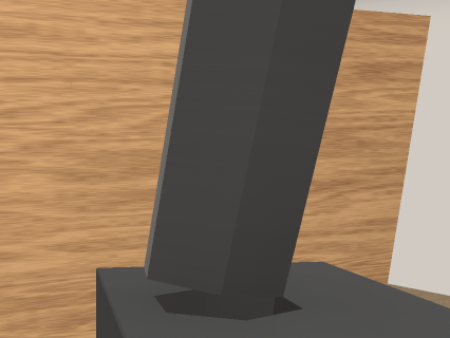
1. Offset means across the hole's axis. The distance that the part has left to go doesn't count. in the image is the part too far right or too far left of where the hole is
too far left

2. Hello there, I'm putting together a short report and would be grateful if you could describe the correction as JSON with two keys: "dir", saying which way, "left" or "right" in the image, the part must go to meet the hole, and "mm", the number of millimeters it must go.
{"dir": "right", "mm": 4.0}

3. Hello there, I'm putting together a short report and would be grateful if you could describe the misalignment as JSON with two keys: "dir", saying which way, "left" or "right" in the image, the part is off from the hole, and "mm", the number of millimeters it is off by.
{"dir": "left", "mm": 4.0}

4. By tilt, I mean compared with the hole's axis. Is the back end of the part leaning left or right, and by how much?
Right, 8°

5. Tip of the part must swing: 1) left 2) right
2

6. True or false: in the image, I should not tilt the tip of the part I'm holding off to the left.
True
